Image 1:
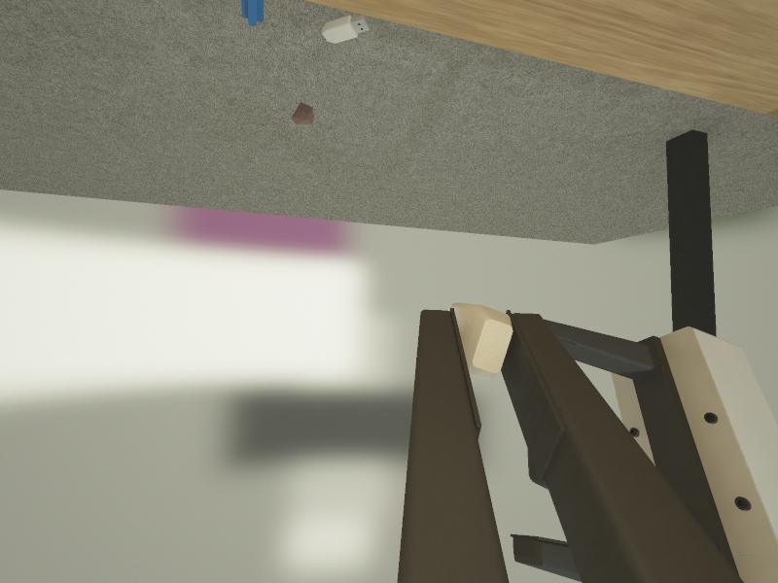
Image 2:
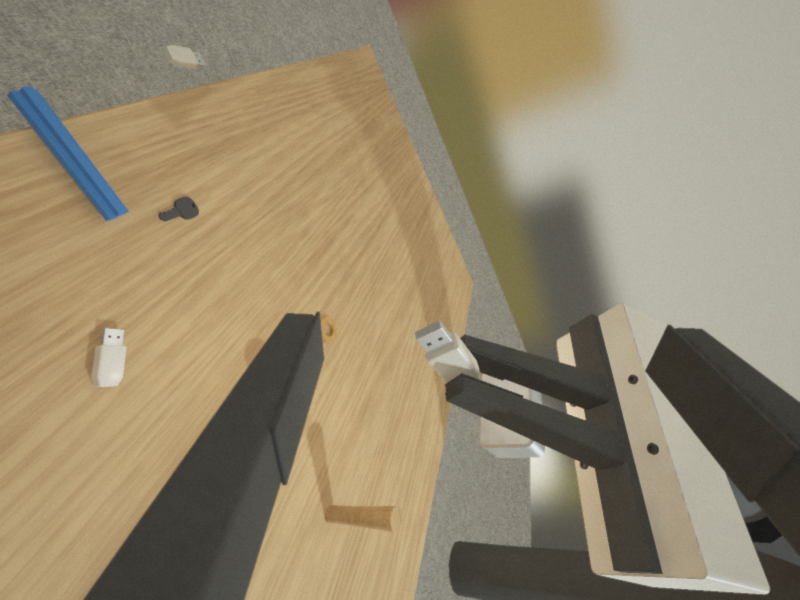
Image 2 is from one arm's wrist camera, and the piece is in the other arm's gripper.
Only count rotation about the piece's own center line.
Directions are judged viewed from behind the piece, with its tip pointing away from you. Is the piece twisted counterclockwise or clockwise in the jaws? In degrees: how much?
Clockwise, 17°
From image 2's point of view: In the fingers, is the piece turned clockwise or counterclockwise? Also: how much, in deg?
Counterclockwise, 17°
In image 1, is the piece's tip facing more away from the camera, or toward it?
Away
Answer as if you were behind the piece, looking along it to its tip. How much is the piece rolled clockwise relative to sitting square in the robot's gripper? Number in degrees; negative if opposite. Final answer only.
17
